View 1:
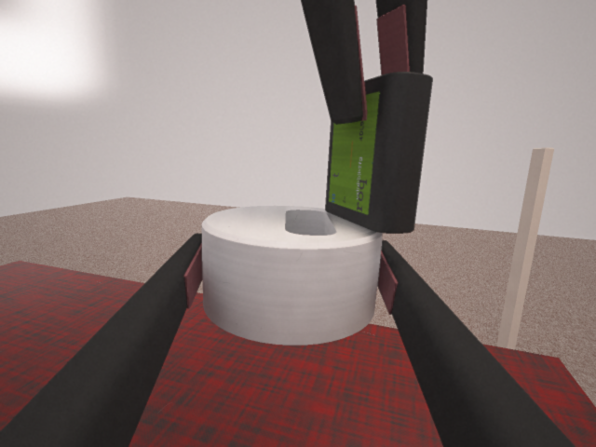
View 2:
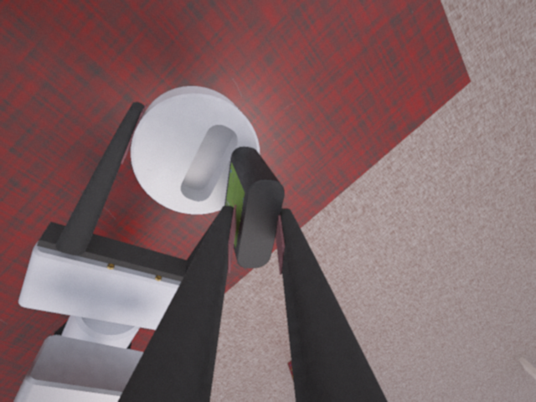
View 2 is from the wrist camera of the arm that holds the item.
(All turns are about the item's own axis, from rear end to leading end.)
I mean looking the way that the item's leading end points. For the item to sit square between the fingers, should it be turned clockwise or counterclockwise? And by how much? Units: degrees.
Counterclockwise, 7°

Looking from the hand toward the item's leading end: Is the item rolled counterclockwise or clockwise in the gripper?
Clockwise

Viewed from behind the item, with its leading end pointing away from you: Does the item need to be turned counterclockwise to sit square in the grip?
Yes

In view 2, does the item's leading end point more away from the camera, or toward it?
Away
